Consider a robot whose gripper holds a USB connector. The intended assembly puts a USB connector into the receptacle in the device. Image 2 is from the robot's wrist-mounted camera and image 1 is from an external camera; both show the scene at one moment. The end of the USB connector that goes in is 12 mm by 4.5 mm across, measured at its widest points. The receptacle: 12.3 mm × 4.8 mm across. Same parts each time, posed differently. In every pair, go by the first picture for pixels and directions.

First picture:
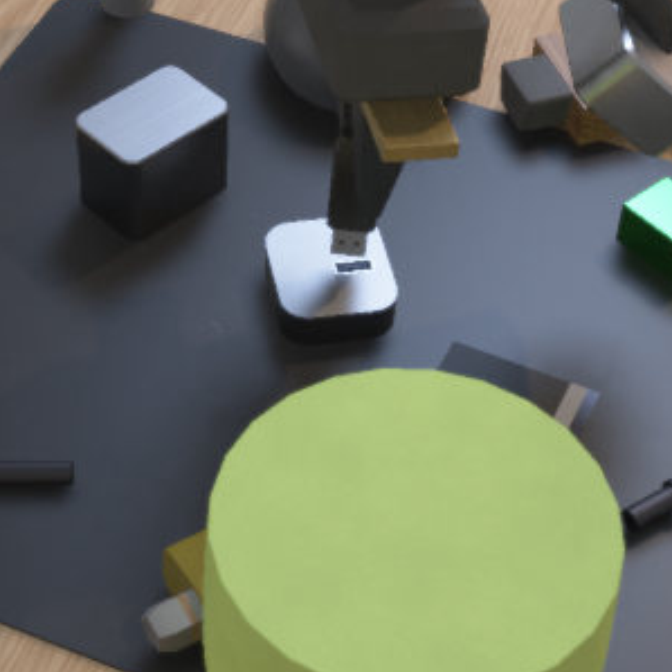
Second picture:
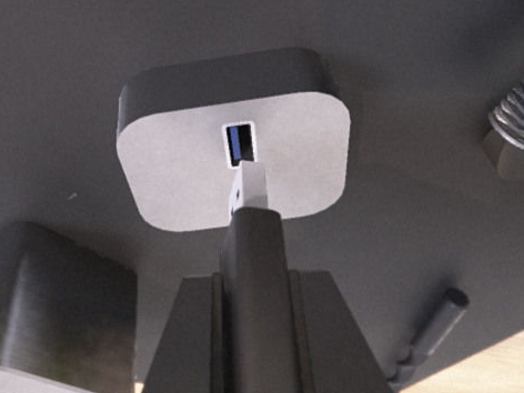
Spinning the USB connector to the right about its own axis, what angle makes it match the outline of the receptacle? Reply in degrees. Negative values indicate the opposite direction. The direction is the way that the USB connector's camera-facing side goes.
17
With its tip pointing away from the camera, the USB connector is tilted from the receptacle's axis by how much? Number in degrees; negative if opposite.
-5
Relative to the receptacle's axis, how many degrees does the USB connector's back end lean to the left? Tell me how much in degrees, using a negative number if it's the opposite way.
-2
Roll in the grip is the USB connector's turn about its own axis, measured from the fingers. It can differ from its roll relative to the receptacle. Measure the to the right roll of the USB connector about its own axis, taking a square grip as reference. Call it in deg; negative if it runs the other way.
-17
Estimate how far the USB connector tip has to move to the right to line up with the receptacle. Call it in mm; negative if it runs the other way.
2
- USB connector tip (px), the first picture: (347, 252)
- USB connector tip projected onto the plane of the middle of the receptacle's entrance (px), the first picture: (346, 266)

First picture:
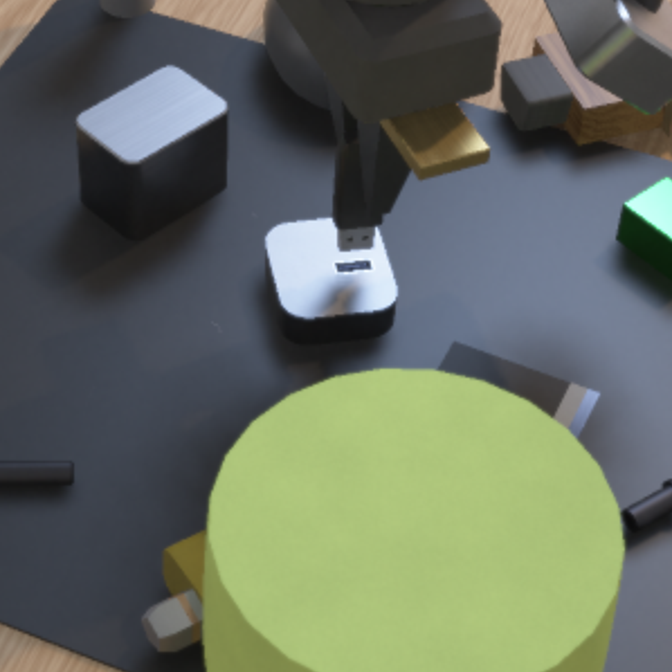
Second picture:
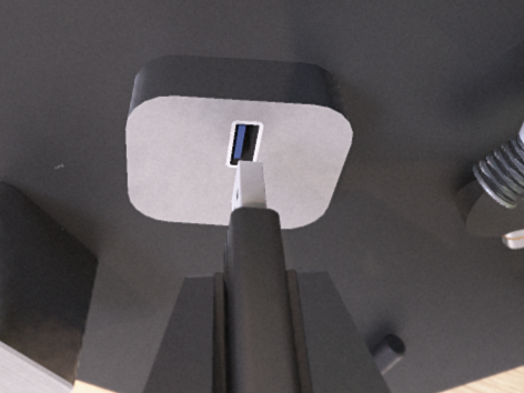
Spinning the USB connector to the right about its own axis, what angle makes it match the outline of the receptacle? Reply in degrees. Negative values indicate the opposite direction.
0
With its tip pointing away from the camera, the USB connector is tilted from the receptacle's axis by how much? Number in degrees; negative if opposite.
0
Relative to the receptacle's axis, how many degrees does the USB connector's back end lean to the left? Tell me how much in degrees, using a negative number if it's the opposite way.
0
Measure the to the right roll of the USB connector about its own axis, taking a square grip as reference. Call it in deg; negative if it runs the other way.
-12
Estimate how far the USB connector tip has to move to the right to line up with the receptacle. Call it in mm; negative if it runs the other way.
0
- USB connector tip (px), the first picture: (355, 246)
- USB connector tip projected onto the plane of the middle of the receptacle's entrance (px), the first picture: (353, 266)

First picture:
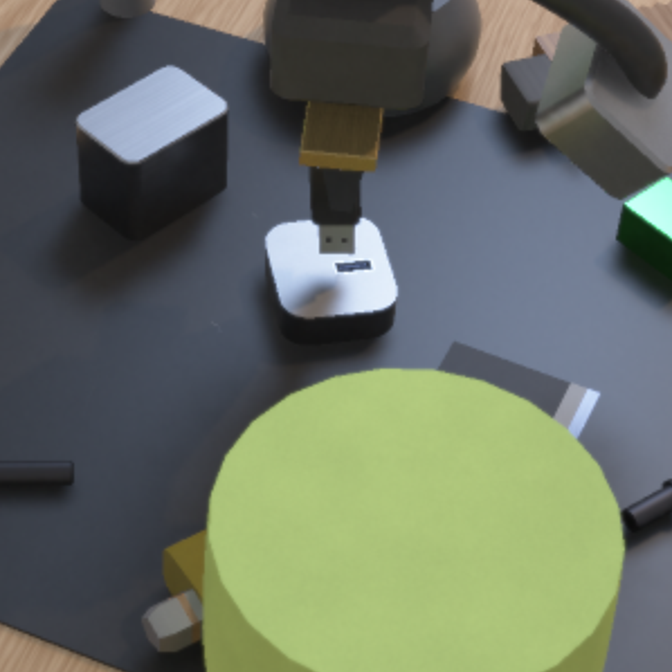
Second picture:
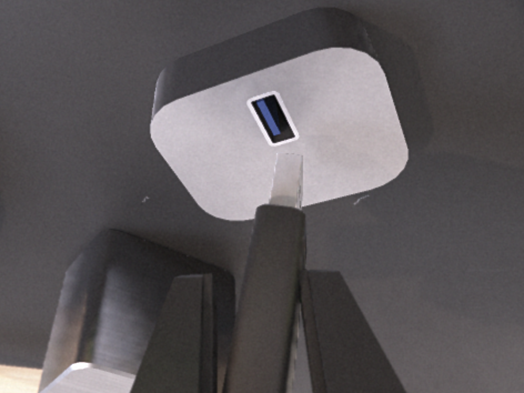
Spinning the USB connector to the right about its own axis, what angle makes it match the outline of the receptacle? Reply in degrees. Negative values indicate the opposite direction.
17
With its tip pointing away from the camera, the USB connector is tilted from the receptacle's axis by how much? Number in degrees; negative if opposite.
-14
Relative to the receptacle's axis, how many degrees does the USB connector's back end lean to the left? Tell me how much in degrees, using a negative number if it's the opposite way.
5
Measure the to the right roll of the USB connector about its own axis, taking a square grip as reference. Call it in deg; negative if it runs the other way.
1
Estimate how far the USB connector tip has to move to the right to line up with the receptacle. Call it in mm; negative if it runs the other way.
6
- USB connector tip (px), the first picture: (337, 251)
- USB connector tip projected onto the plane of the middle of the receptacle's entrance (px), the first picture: (336, 269)

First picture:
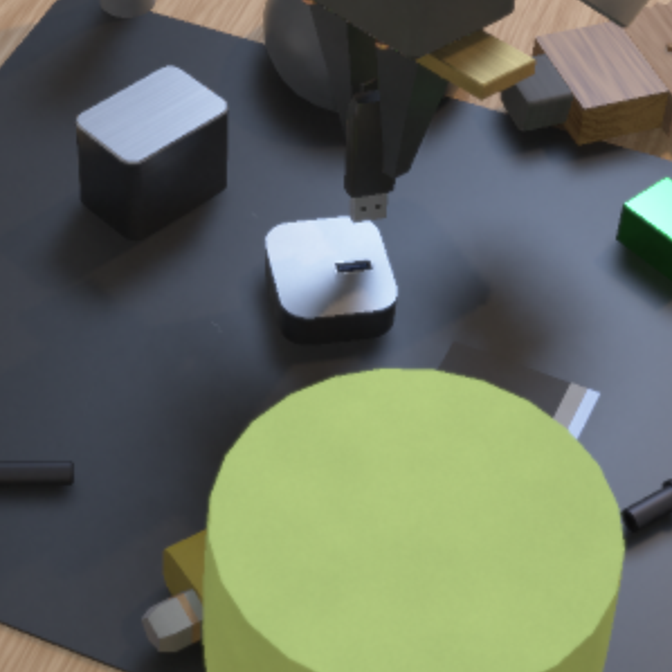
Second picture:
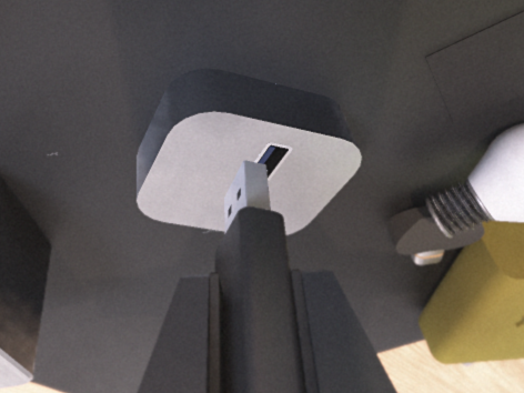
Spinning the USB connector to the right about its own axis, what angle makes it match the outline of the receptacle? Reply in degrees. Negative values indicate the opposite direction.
-5
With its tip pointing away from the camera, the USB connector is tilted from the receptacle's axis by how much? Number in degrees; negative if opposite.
-7
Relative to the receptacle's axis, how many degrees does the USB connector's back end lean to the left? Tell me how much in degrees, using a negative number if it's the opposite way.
1
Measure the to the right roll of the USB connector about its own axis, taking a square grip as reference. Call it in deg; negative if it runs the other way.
-24
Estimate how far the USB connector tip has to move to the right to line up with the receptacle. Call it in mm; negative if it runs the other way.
-3
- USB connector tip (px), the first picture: (367, 217)
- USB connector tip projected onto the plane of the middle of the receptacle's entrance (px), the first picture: (365, 242)

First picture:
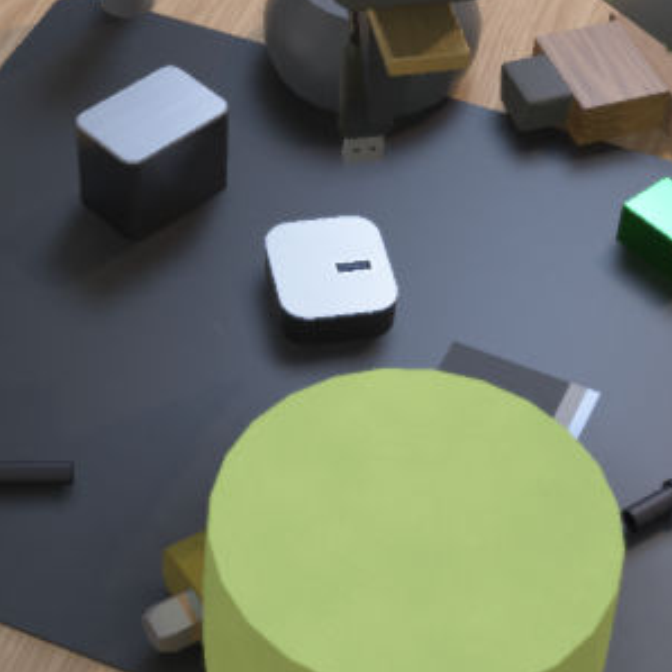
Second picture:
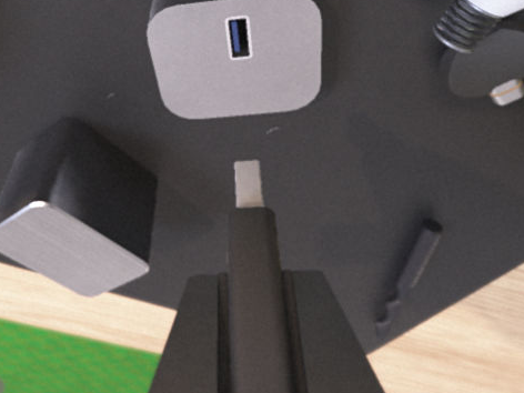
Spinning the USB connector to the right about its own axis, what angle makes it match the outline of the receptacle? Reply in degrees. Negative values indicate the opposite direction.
0
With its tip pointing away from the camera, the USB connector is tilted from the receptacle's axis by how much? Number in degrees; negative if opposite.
0
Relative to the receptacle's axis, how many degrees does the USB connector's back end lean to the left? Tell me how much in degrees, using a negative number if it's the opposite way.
0
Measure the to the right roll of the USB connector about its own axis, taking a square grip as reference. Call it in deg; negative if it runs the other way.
0
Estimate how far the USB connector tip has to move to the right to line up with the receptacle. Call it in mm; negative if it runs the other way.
0
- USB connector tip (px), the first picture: (362, 158)
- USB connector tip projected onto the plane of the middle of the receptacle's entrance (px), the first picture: (353, 266)

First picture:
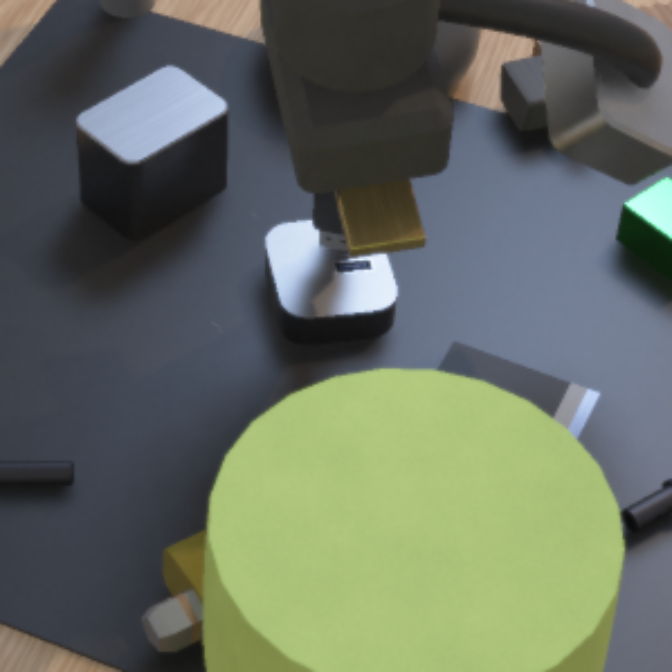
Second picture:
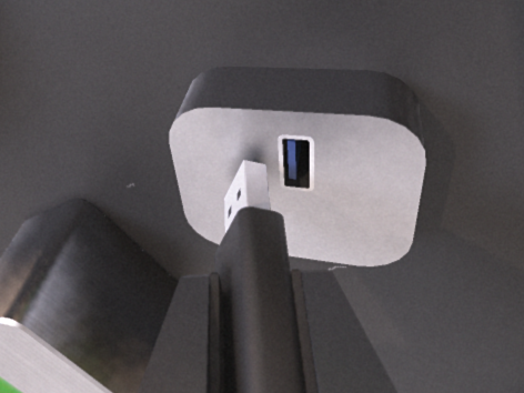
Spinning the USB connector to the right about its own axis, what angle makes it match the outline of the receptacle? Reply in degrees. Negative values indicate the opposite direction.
24
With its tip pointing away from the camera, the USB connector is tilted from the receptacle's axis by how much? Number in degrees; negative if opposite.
14
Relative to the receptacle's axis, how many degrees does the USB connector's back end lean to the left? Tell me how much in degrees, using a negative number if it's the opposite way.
1
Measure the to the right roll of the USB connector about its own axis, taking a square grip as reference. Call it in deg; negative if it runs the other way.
-24
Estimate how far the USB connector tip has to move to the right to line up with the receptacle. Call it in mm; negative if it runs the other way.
6
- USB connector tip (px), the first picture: (337, 243)
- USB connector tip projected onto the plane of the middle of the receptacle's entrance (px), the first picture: (336, 248)
